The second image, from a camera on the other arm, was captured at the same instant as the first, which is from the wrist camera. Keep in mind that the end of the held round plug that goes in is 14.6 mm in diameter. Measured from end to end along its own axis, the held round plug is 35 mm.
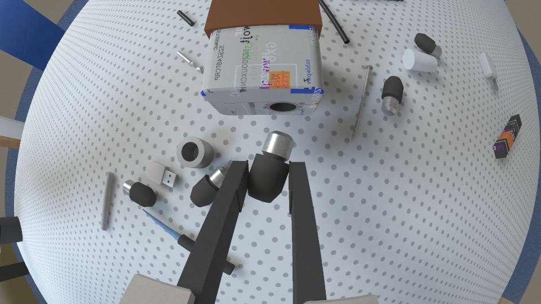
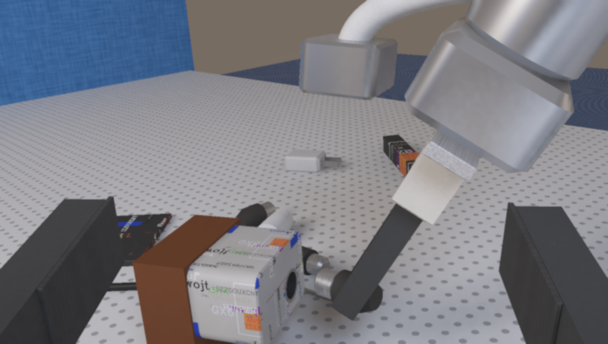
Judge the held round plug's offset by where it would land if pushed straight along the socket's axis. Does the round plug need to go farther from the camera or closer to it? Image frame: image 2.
Farther from the camera, by 2.7 mm.
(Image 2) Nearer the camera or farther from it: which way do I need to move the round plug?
Farther from it.
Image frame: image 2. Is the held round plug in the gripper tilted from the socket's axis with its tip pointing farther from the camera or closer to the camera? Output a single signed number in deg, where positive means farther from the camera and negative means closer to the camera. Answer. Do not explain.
+16
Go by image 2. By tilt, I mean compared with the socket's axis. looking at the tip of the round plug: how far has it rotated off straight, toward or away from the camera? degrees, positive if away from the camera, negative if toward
+16°
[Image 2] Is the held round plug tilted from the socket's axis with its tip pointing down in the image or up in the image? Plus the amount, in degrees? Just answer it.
up, 9°
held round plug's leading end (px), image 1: (282, 134)
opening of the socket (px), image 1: (283, 107)
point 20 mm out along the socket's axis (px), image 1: (282, 142)
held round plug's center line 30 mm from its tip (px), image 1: (263, 189)
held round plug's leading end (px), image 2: (319, 280)
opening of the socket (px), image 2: (291, 285)
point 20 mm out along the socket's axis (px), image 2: (326, 289)
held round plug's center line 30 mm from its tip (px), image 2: (367, 295)
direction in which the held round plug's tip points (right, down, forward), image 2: [-0.78, -0.14, 0.62]
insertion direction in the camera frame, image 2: [-0.94, -0.05, 0.35]
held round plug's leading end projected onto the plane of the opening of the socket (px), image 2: (290, 277)
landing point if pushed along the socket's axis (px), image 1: (282, 104)
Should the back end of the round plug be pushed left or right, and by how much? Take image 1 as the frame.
Right, 19°
